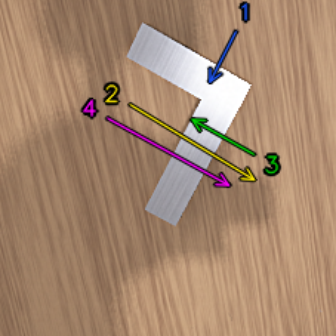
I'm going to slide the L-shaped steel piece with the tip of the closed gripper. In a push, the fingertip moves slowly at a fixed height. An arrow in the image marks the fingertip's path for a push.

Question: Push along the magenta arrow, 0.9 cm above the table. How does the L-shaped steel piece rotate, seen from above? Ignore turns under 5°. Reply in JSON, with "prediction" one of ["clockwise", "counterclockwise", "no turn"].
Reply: {"prediction": "counterclockwise"}
